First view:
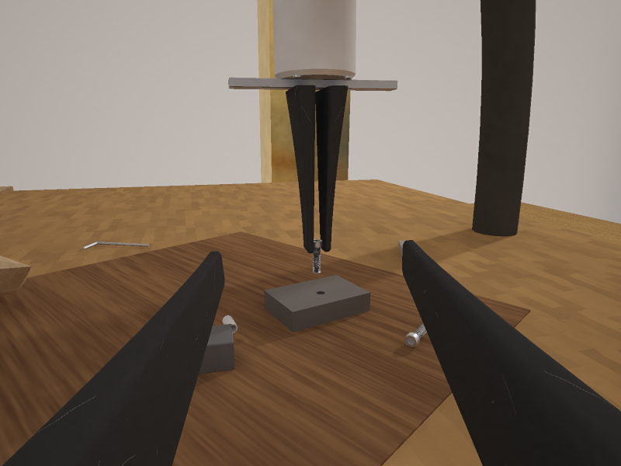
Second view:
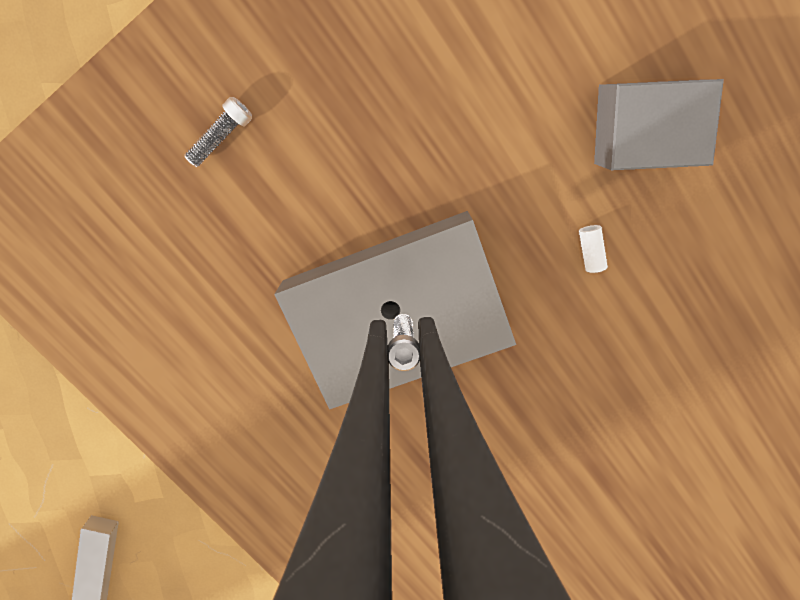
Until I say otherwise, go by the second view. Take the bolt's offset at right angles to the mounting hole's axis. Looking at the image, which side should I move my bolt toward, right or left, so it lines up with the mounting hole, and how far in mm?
Left, 4.1 mm
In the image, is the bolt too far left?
No
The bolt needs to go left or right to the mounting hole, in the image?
Left
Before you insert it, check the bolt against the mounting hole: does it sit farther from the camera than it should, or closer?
Closer
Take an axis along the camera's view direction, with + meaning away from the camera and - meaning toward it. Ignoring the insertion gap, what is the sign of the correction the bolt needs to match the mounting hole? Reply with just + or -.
+
